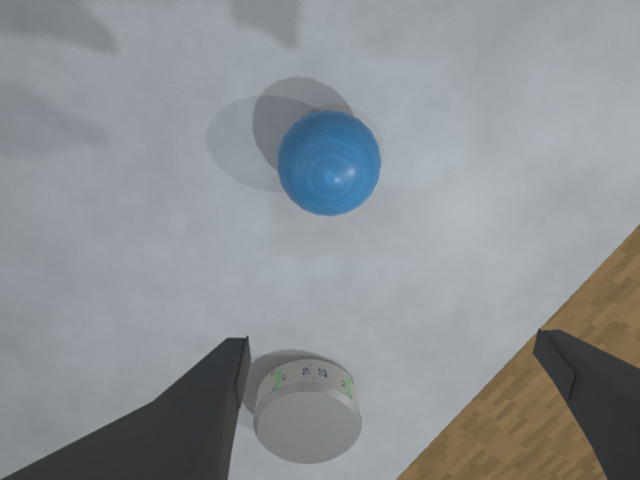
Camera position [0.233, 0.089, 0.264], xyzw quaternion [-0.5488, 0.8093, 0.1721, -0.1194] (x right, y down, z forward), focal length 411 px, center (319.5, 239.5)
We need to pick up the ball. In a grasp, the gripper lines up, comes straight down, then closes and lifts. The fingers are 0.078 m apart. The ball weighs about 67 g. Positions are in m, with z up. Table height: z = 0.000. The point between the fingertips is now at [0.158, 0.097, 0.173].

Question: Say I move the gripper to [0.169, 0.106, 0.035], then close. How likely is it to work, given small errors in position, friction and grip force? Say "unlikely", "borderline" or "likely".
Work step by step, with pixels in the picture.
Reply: Open fingertips: [264, 182] and [400, 178]
Their height above the table: 0.035 m
Way in: clear.
The fingers overlap it by 0.025 m from their tips.
Width at the pads: 0.057 m
Once gripped, the pads press on it about 15° from head-on.
Weight: about 67 g
Center of mass: [328, 164], 0.008 m horizontally from the middle of where it's gripped
The pads can hold that.
Answer: likely

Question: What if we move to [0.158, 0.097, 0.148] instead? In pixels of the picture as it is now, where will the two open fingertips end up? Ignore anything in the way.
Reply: [261, 297] and [497, 291]

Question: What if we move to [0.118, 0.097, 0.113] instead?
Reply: [310, 327] and [485, 323]
